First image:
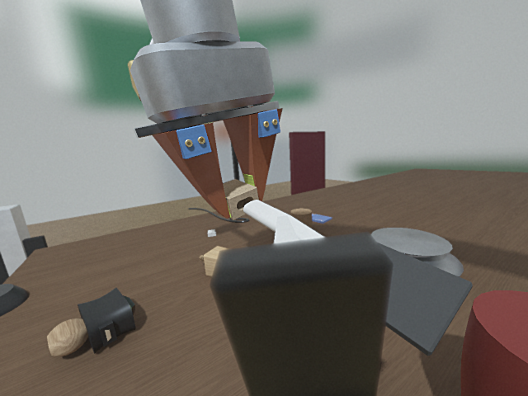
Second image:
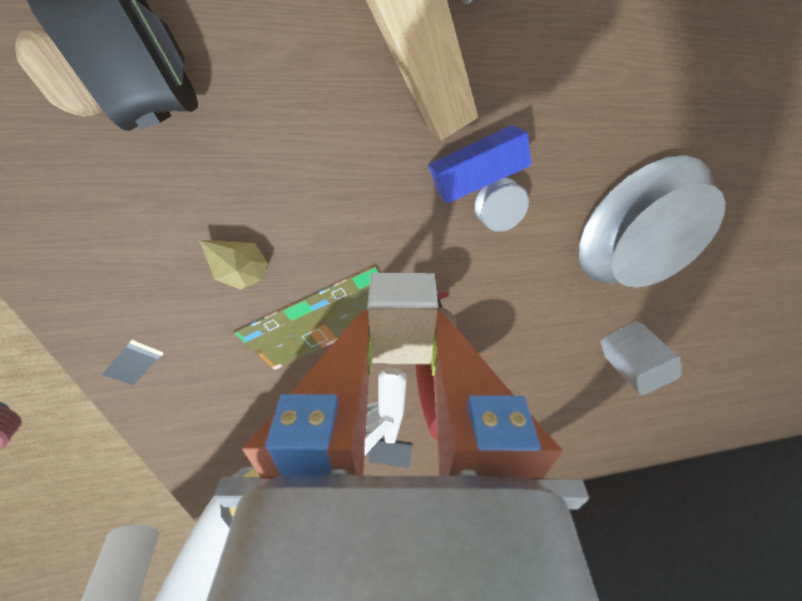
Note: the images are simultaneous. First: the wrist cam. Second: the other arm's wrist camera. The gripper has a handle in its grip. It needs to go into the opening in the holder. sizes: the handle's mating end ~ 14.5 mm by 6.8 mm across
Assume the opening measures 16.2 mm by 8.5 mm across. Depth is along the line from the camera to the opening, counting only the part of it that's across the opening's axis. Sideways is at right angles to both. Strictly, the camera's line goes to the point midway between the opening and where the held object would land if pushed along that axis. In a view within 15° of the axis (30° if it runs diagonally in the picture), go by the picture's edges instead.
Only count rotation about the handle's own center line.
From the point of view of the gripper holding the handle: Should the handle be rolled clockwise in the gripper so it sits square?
yes

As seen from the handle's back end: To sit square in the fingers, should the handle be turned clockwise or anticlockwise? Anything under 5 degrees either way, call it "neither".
clockwise

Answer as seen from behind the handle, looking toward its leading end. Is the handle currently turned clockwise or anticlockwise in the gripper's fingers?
anticlockwise
